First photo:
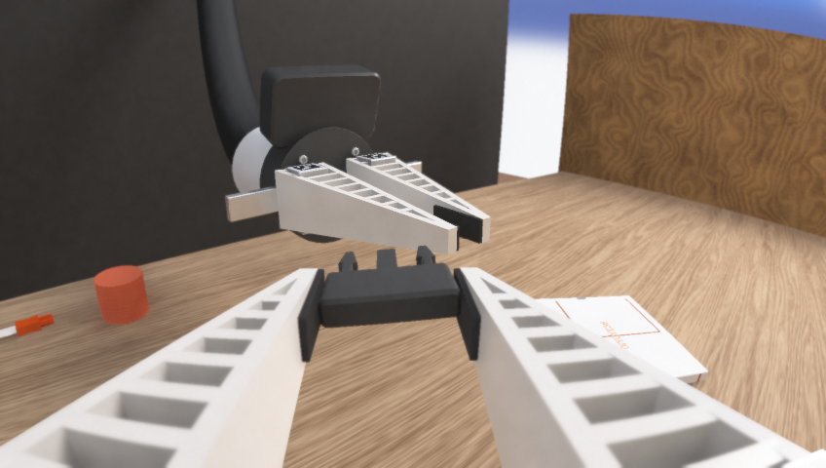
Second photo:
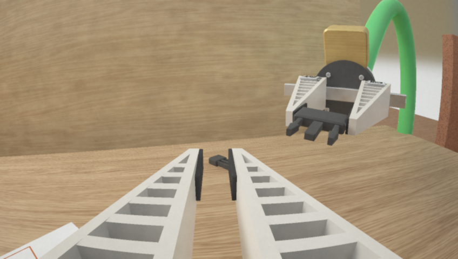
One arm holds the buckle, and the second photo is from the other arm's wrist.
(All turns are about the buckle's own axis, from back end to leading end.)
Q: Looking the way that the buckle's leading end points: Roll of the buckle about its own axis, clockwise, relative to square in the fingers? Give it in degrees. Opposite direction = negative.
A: -4
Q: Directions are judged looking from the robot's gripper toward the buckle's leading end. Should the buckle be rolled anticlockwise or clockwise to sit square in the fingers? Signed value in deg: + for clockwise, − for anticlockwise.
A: 4
